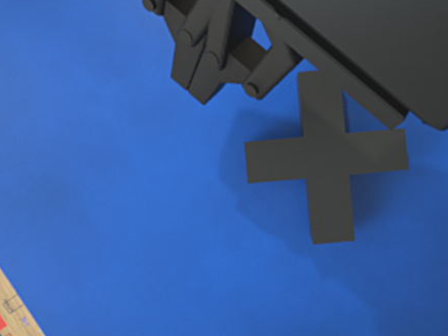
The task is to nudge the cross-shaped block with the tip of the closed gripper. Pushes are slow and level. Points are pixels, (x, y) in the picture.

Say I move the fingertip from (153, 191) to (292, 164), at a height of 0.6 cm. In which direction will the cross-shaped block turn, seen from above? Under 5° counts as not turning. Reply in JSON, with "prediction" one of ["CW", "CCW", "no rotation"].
{"prediction": "no rotation"}

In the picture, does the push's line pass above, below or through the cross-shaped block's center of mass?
Through it

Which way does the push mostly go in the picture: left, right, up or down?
right
